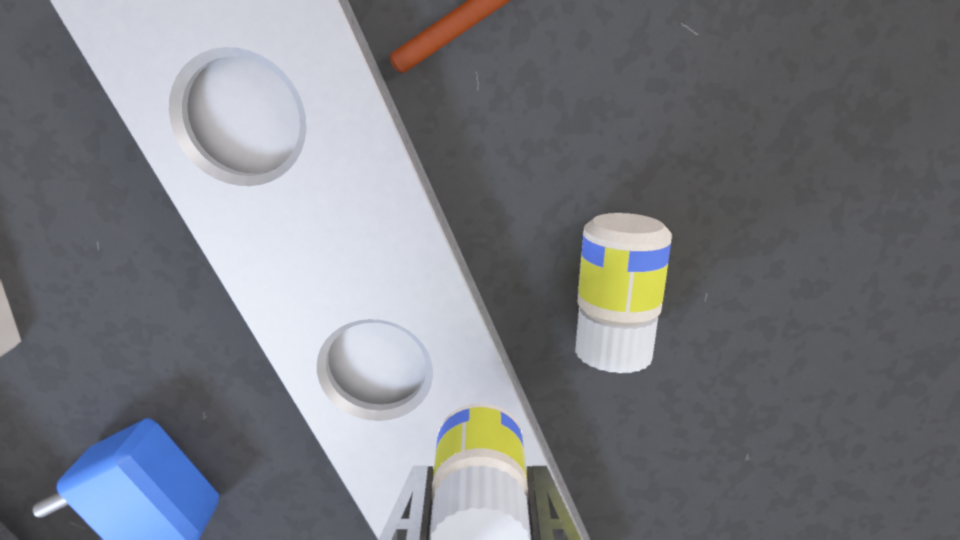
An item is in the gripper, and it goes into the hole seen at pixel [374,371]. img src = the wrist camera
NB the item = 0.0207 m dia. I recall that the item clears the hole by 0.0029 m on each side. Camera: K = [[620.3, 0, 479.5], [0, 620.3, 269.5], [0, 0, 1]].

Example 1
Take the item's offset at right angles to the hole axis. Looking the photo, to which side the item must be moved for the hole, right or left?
Left

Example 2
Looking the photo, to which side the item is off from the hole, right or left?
Right

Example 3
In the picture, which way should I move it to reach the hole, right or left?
left

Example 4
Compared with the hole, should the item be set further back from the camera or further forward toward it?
Further forward

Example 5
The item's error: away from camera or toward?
Away from the camera.
